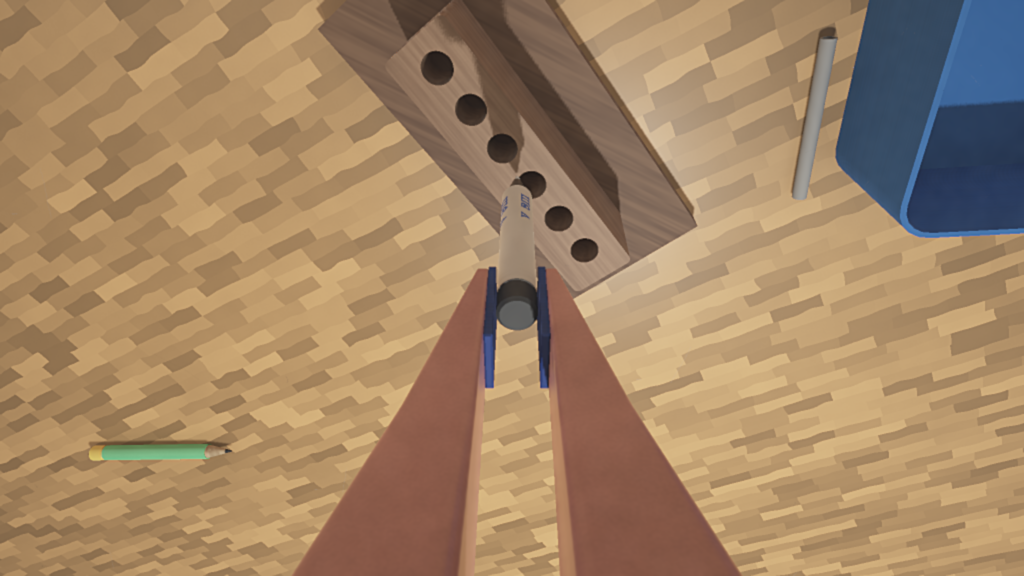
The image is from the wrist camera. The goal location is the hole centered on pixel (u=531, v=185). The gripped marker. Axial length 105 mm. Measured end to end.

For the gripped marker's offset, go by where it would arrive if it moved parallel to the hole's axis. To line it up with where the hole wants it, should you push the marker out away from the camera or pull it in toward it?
Push out
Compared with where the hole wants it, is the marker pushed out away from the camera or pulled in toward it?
Pulled in
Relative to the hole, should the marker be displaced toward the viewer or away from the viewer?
Away from the viewer
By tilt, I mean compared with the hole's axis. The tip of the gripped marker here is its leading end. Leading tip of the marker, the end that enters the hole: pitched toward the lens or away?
Away
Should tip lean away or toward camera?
toward
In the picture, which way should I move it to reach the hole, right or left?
right
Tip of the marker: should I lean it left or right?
Right.
